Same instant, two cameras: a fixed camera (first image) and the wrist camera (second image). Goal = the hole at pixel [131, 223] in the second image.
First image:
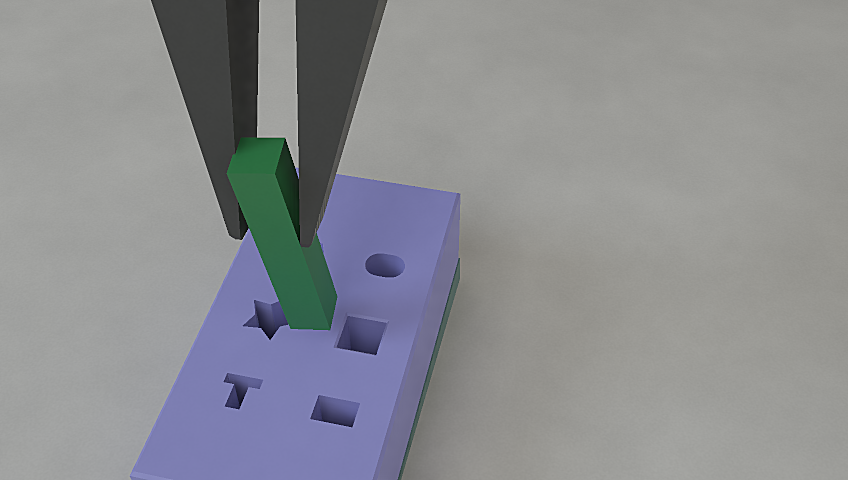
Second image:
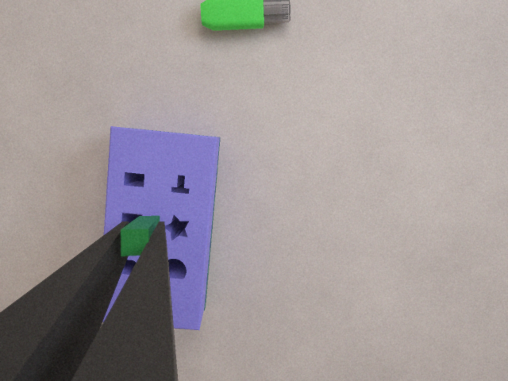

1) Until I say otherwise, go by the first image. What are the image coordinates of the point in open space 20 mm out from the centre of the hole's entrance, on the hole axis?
(357, 284)

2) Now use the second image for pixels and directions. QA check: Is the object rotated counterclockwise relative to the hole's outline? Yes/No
Yes

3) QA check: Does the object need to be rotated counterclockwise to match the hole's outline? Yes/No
No

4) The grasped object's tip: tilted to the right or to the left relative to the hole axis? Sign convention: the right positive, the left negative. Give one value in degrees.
-6

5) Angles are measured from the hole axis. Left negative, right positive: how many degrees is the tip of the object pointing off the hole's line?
-6°

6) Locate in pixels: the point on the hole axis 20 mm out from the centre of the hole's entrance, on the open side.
(120, 231)

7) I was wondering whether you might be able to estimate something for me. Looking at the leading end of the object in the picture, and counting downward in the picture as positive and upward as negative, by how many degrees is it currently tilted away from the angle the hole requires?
+4°

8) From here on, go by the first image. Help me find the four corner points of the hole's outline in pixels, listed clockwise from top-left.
(347, 314), (386, 321), (376, 353), (336, 346)

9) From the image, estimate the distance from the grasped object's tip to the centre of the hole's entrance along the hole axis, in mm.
7.6 mm

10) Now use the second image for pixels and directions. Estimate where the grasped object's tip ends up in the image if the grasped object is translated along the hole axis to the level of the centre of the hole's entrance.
(152, 222)

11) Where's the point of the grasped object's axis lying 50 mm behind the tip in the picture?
(137, 239)

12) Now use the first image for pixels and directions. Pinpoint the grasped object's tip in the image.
(314, 312)

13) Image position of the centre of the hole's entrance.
(361, 333)

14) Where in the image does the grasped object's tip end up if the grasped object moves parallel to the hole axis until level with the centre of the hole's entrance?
(316, 330)

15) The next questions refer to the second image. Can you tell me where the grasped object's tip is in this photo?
(150, 225)

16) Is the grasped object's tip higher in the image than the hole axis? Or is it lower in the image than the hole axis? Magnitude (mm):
Higher, 0.5 mm

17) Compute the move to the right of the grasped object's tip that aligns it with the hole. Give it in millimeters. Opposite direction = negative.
-12.0

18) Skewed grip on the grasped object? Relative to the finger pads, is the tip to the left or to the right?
Left

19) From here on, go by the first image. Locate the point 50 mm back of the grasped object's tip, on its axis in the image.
(266, 182)
